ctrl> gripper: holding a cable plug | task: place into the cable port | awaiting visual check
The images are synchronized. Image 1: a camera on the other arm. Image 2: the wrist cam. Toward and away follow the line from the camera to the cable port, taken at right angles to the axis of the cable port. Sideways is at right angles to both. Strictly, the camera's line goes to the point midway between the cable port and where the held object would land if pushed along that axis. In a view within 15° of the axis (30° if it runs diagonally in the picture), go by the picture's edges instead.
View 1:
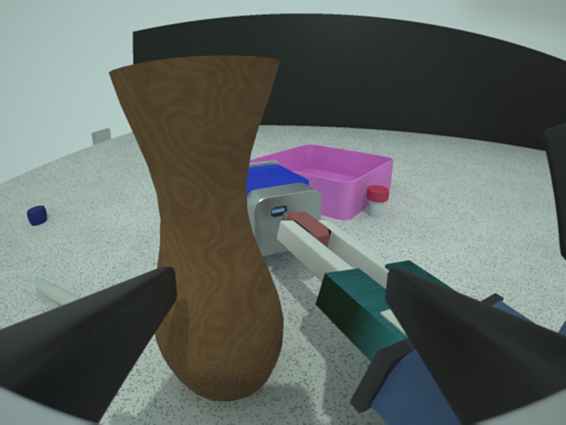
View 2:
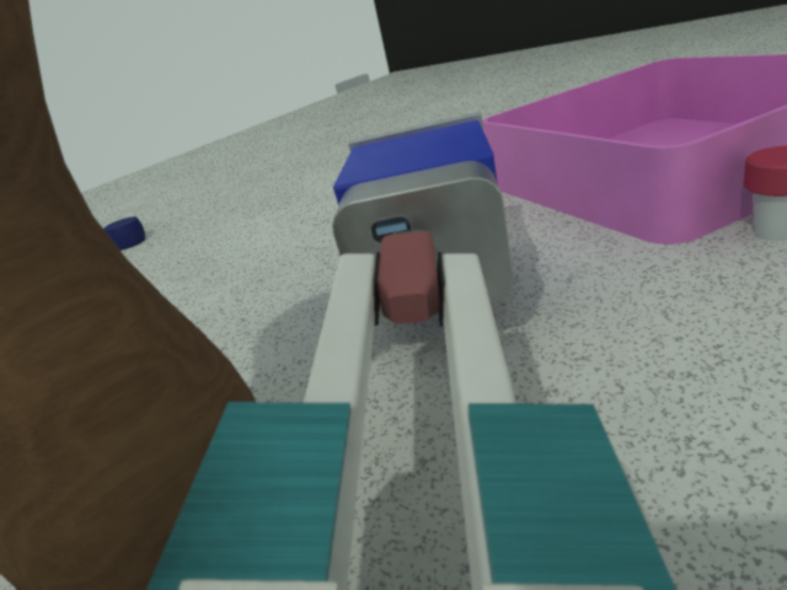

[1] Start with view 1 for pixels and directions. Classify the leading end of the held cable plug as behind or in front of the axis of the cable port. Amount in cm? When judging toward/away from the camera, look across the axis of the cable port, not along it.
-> 0.52 cm behind

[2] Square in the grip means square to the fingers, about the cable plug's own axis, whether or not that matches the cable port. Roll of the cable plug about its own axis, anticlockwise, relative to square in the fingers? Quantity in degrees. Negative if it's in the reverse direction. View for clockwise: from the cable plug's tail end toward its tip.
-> 7

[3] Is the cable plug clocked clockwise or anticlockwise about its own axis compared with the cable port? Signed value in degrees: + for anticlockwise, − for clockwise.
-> -5

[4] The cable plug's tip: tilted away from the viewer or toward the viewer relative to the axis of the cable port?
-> Toward

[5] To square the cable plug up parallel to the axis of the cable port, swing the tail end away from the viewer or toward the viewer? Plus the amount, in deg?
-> 2 degrees toward
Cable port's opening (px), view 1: (278, 211)
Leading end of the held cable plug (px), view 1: (289, 215)
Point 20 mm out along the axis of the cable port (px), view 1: (293, 223)
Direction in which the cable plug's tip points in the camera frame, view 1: [-0.47, -0.37, 0.80]
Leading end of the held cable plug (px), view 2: (408, 240)
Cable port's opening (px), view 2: (391, 230)
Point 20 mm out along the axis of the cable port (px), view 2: (386, 258)
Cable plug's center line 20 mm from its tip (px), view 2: (408, 273)
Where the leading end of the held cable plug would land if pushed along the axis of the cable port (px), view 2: (409, 233)
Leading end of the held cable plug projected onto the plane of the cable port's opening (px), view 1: (285, 213)
